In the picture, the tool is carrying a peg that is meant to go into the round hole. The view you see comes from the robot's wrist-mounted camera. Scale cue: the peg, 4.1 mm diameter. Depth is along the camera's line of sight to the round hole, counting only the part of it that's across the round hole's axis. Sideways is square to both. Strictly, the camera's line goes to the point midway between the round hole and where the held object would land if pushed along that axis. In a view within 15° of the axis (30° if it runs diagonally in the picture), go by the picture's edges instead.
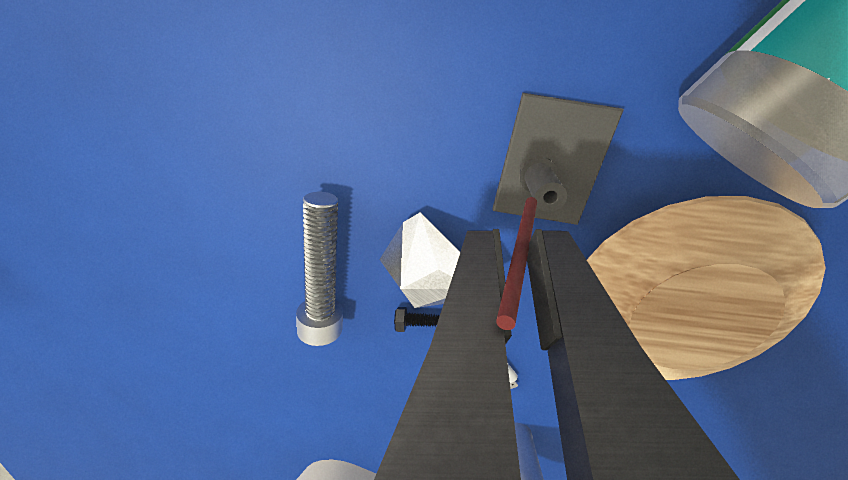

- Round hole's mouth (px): (550, 197)
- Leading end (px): (531, 202)
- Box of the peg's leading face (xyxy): [525, 197, 537, 207]
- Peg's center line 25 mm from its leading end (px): (524, 235)
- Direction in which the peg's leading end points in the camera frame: [0.33, -0.48, 0.81]
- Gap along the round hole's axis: 4.7 mm
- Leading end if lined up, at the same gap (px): (553, 202)
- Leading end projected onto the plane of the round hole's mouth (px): (529, 197)
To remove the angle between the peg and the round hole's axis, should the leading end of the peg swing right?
No
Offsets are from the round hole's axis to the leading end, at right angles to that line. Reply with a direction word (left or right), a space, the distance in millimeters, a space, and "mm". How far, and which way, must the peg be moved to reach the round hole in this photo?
right 6.8 mm
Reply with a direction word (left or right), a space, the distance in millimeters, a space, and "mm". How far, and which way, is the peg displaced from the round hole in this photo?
left 6.8 mm
